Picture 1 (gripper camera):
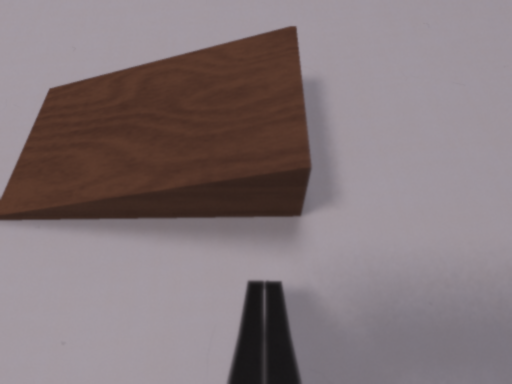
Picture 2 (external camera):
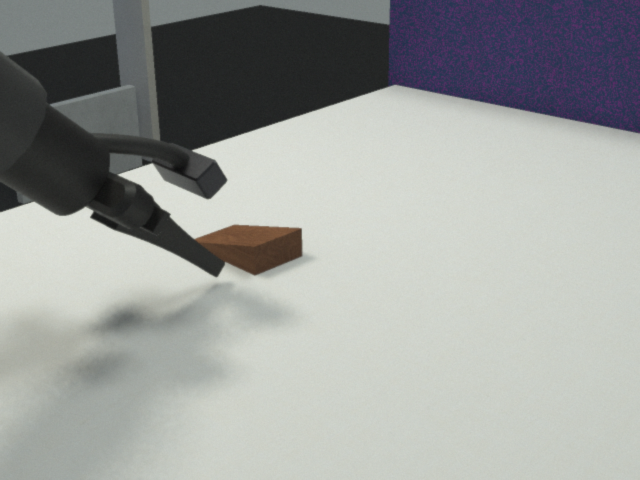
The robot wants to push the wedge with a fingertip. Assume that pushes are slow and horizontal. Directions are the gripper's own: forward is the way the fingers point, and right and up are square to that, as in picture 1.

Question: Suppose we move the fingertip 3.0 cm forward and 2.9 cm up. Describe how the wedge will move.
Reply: It slides, and turns counterclockwise by about 15° (seen from above).
